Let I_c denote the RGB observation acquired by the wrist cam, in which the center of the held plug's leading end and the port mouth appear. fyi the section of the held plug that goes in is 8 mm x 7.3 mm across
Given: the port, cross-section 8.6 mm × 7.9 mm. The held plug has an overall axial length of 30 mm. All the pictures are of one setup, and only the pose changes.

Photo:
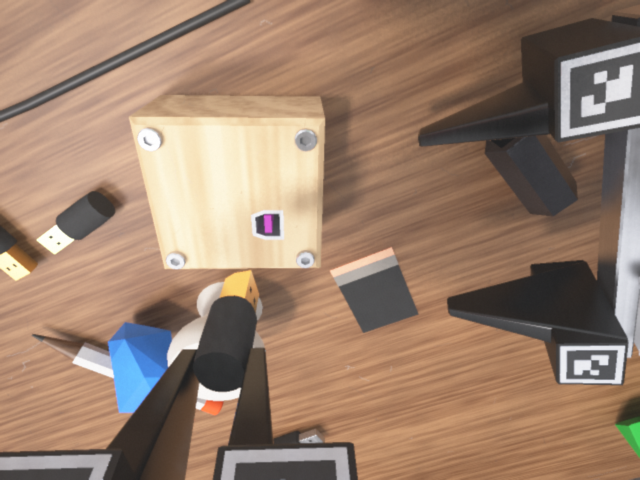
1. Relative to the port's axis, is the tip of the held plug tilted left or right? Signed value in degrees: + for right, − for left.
2

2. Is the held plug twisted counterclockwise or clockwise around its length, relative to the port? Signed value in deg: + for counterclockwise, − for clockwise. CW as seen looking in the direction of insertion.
12

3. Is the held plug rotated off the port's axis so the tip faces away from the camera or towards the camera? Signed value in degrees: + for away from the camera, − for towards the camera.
2
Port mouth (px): (267, 225)

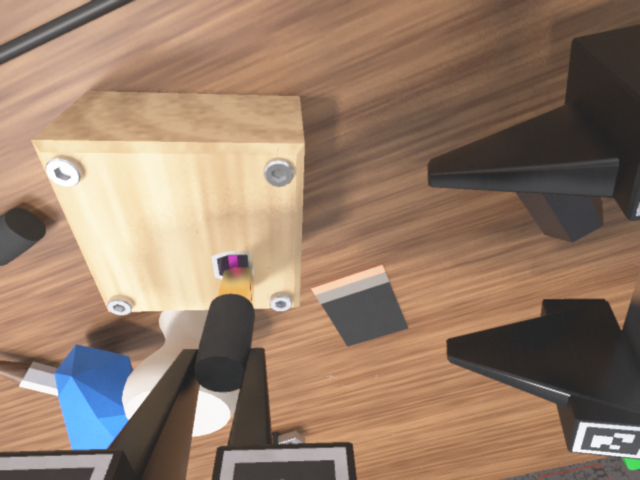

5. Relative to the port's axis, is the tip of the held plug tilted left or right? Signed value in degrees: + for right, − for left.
3

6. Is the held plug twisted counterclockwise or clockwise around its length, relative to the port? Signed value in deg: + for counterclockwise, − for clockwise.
1

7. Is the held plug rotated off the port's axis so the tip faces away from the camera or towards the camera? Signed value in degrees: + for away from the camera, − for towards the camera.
4
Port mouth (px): (233, 266)

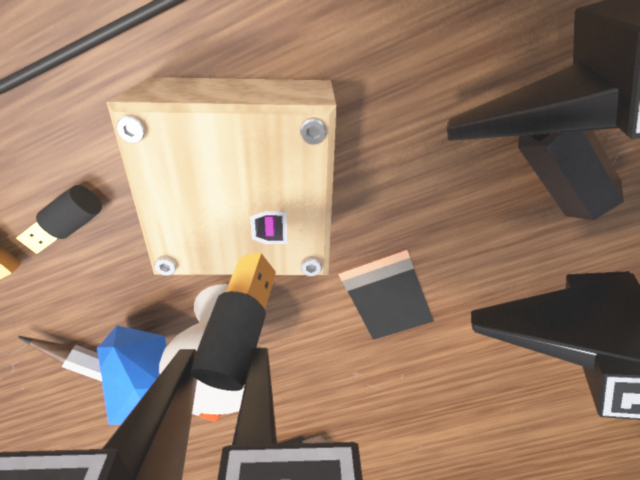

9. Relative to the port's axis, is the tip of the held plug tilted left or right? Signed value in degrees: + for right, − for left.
7

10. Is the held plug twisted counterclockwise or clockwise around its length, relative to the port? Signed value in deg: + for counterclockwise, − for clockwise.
22

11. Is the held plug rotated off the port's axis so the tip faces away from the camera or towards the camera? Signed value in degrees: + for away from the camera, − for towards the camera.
-19
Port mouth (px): (269, 228)

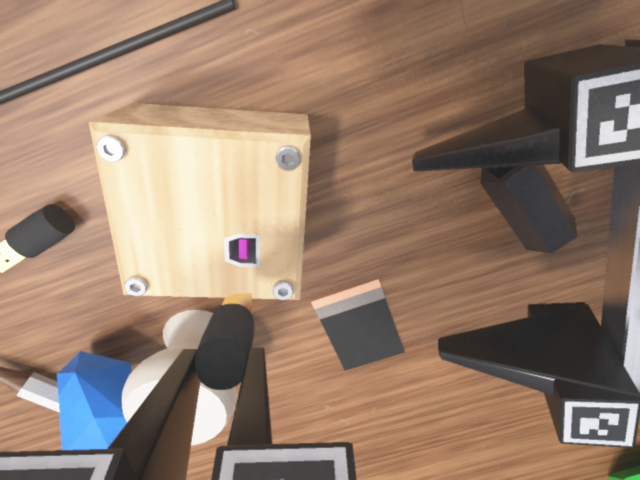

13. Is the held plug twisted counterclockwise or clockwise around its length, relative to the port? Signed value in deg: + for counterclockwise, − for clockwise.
3

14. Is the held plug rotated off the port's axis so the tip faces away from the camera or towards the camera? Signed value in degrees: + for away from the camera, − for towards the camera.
16
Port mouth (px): (242, 250)

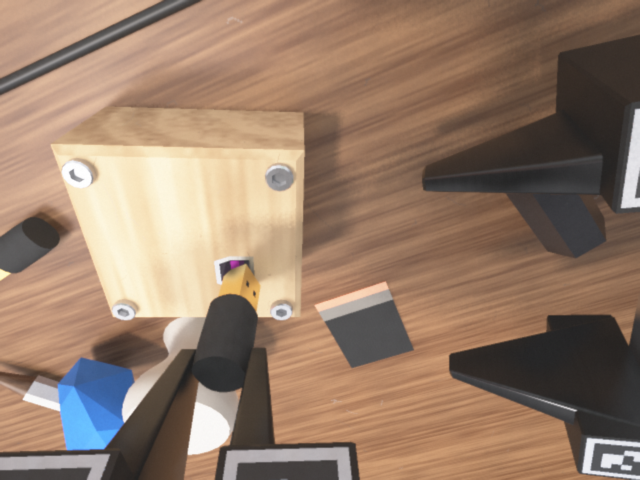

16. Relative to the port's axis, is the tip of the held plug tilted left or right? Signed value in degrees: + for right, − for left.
1

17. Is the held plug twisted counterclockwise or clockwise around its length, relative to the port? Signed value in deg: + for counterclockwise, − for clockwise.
25

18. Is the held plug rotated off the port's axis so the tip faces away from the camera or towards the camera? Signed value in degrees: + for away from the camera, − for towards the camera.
0
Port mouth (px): (235, 272)

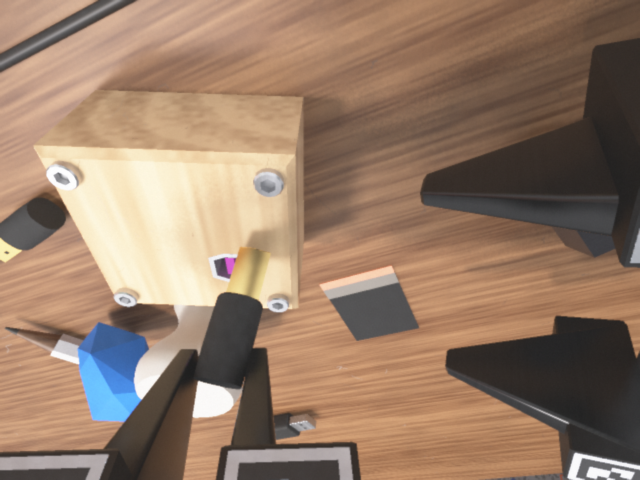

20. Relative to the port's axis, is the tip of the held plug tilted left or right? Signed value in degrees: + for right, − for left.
3

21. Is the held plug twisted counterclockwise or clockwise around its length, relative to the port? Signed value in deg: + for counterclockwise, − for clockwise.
-16

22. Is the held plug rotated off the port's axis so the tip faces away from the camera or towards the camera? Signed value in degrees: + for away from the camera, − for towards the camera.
-20
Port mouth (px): (230, 268)
